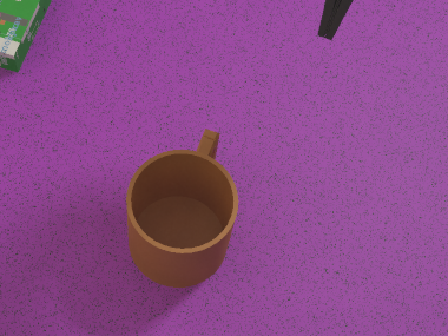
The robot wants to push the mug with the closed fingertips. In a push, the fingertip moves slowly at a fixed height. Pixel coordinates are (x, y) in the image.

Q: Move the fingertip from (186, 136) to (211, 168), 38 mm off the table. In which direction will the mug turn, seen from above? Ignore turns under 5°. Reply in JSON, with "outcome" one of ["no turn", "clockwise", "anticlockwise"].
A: {"outcome": "clockwise"}

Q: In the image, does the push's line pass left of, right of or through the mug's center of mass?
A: Right of it

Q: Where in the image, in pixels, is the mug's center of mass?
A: (182, 217)

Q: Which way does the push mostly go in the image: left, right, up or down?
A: down
